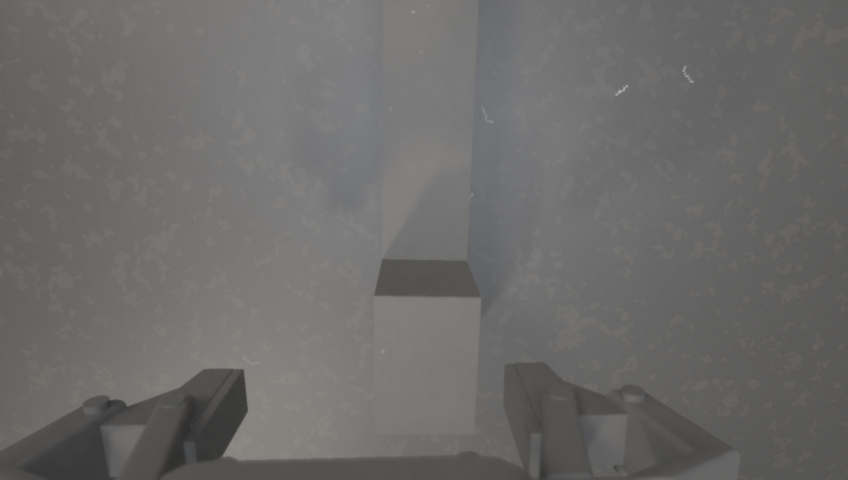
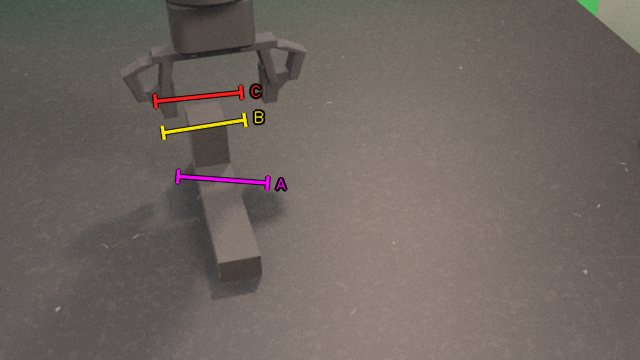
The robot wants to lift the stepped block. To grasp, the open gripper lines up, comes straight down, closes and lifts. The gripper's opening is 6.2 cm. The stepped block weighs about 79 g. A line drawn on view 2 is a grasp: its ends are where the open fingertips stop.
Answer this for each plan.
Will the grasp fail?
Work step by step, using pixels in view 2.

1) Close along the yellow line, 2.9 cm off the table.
Open fingertips: (163, 132) and (244, 119)
Way in: clear.
The fingers overlap it by 1.9 cm from their tips.
Width at the pads: 2.5 cm
Once gripped, the pads press on it head-on.
Weight: about 79 g
Center of mass: (216, 178), 5.5 cm horizontally from the middle of where it's gripped
The pads can hold that.
Answer: No.
